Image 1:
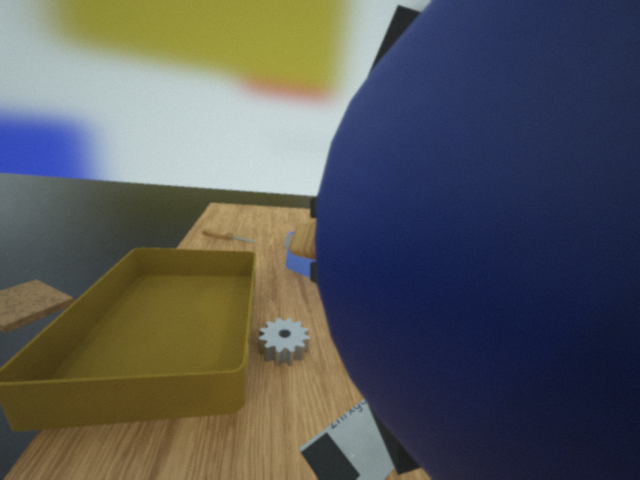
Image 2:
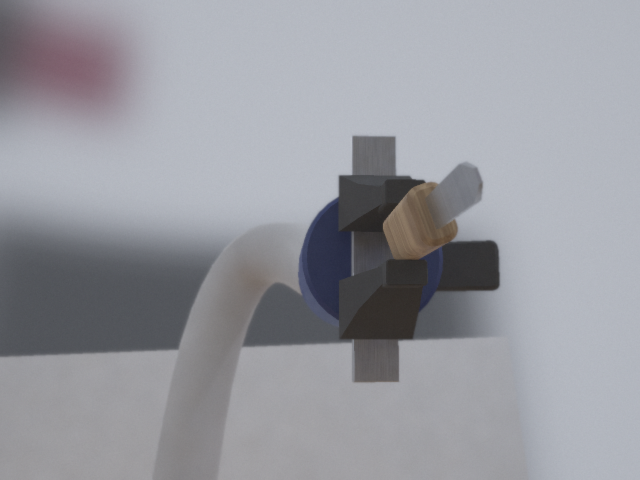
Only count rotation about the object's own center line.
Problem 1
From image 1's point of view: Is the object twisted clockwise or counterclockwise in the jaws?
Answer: clockwise

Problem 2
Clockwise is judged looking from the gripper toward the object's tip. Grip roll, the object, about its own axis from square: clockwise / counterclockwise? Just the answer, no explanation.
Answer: clockwise
